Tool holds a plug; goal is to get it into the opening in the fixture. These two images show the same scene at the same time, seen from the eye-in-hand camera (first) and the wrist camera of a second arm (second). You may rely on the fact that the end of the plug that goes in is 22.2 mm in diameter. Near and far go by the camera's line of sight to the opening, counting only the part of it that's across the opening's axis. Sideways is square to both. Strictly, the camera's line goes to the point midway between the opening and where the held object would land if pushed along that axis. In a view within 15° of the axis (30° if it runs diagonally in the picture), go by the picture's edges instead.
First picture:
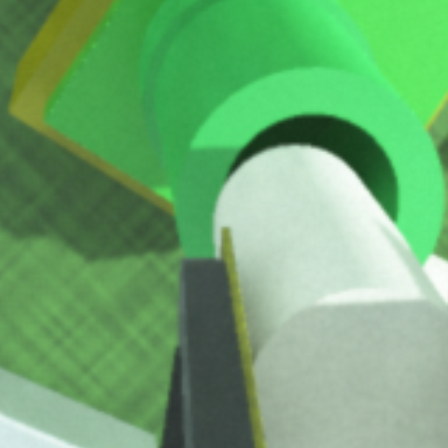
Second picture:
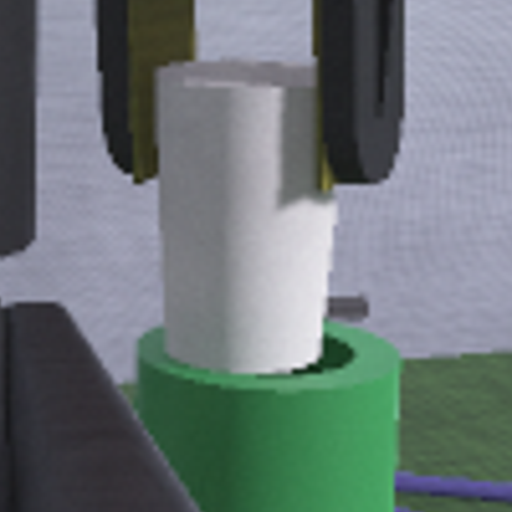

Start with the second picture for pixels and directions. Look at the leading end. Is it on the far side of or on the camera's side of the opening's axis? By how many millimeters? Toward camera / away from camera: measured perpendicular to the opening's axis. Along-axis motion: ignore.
1 mm to the camera's side
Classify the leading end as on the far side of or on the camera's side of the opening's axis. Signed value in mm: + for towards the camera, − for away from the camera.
1
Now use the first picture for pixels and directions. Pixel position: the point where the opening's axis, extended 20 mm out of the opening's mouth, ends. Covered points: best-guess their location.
(350, 287)
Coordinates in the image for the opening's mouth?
(311, 202)
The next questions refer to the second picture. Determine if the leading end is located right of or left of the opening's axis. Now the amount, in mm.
3 mm left
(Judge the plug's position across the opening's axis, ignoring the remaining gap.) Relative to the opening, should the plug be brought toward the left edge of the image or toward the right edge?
It should be brought toward the right edge.
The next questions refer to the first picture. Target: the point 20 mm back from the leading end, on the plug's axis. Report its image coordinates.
(327, 314)
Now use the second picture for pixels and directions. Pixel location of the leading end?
(242, 349)
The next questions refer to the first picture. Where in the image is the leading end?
(291, 223)
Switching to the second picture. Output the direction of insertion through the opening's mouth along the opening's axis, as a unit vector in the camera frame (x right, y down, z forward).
[-0.01, 0.98, 0.21]
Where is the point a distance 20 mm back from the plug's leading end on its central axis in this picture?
(246, 198)
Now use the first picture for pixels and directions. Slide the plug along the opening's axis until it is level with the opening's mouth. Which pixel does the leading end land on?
(291, 222)
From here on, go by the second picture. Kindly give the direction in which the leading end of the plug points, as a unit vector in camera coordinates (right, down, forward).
[0.00, 0.98, 0.22]
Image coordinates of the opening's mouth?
(267, 349)
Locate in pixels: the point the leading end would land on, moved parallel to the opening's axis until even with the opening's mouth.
(242, 351)
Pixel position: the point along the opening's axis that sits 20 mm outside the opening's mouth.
(272, 198)
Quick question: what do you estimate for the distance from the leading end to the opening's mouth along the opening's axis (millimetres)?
0
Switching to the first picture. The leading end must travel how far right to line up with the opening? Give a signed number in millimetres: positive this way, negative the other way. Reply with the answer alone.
3
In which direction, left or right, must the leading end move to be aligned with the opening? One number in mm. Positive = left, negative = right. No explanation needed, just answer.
-3
